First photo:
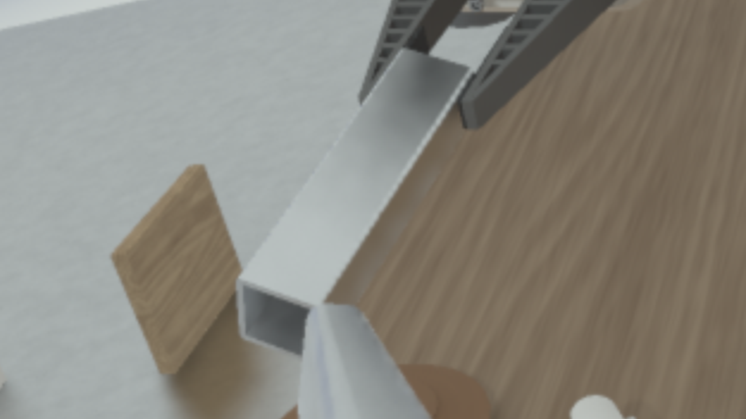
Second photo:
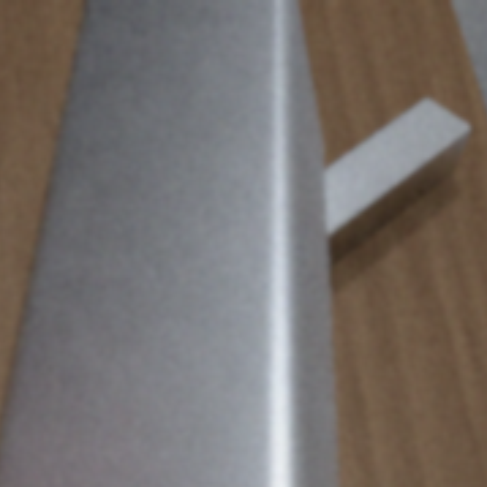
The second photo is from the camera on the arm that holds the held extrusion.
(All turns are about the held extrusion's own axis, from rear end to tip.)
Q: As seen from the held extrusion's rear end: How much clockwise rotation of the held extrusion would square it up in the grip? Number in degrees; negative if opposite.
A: 17
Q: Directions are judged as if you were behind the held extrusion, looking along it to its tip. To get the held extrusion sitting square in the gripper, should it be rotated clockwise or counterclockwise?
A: Clockwise
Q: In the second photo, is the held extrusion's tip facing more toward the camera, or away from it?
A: Away
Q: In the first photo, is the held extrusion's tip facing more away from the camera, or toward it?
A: Toward
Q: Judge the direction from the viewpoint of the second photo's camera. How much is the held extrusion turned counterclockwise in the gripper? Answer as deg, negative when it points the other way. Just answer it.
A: 17
